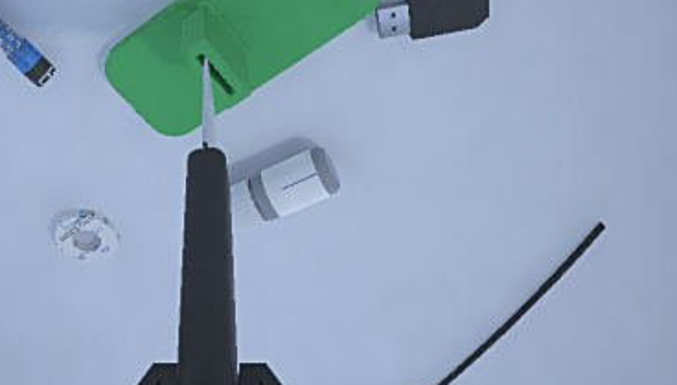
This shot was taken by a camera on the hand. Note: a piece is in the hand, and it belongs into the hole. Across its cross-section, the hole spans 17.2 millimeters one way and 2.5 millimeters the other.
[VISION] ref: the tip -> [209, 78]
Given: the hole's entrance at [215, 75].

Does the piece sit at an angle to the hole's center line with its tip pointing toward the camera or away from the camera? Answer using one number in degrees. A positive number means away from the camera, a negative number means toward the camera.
0
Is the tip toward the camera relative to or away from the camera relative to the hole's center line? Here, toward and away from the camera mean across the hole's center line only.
Toward
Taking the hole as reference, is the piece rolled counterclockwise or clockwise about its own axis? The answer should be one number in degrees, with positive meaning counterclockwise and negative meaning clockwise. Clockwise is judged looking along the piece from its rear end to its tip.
-30
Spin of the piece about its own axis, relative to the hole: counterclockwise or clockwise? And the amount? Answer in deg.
Clockwise, 30°
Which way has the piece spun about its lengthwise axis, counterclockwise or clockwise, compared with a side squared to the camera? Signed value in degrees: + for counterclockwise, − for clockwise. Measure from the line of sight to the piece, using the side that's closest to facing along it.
7
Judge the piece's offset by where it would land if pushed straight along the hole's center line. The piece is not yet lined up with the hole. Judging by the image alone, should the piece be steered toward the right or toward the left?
Toward the right
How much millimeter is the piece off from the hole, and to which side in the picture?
2 mm to the left
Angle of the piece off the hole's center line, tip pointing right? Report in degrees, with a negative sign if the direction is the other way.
0
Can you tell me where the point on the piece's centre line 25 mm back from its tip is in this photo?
[209, 122]
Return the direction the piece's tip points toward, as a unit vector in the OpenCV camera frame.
[0.00, -0.52, 0.86]
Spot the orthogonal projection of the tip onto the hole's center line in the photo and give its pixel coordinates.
[216, 89]
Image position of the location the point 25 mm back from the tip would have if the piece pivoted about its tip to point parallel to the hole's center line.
[209, 122]
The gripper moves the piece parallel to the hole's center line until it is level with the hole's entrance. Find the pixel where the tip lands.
[209, 64]
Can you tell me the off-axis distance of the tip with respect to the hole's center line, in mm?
4 mm
